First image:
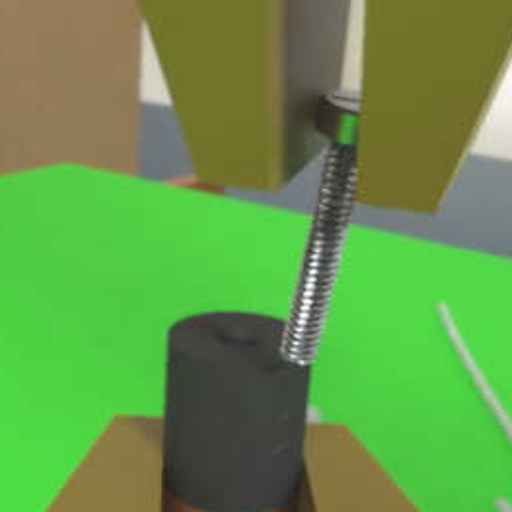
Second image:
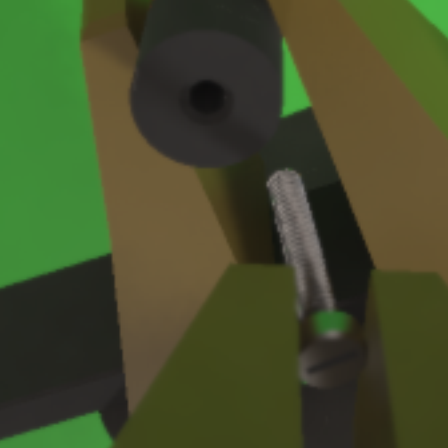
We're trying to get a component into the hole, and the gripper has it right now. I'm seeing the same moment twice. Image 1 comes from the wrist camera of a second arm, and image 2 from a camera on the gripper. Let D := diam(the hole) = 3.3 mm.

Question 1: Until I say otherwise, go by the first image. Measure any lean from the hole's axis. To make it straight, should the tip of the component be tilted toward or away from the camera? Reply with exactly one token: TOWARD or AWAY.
TOWARD
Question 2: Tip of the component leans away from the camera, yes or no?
Yes
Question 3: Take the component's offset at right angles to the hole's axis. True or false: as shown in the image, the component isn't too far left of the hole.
True
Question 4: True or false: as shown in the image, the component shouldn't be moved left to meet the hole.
False
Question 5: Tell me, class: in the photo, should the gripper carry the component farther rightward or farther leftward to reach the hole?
It should carry it farther leftward.
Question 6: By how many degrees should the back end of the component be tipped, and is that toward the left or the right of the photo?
7°, toward the left.
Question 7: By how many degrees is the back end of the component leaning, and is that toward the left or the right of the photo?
7°, toward the right.
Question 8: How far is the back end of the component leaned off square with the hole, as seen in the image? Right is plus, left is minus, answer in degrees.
7°
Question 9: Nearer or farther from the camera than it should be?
nearer
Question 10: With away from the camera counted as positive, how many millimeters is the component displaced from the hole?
-8 mm
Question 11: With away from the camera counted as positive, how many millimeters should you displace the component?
8 mm
